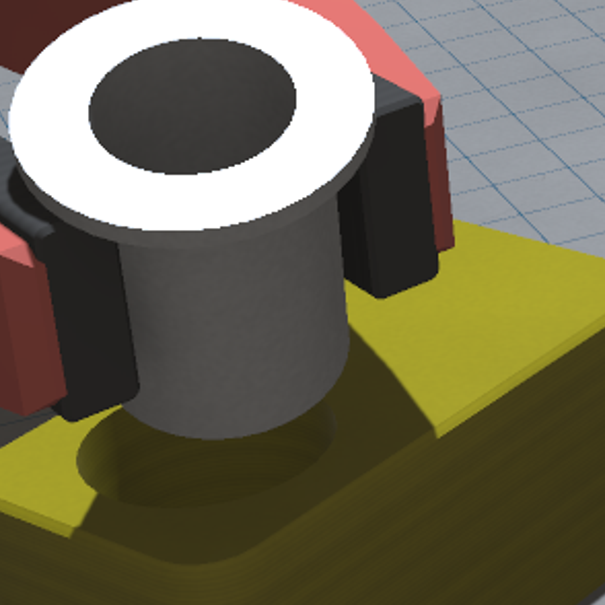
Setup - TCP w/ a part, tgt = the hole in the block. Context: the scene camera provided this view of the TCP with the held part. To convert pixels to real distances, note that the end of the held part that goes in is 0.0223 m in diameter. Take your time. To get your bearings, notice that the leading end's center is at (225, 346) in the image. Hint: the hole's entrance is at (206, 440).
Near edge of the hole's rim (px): (216, 504)
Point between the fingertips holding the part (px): (251, 256)
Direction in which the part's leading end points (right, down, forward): [-0.01, 0.73, 0.69]
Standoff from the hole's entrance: 12.4 mm
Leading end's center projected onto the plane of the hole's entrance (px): (244, 465)
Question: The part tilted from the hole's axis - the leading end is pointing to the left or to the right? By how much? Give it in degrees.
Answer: Left, 1°
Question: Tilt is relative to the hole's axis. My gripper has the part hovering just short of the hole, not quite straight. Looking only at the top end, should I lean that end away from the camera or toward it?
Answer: Away from the camera.
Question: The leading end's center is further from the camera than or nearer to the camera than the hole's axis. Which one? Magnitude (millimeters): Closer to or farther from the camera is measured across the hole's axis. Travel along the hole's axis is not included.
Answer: Nearer, 6.1 mm
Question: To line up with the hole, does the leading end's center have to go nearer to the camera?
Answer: No
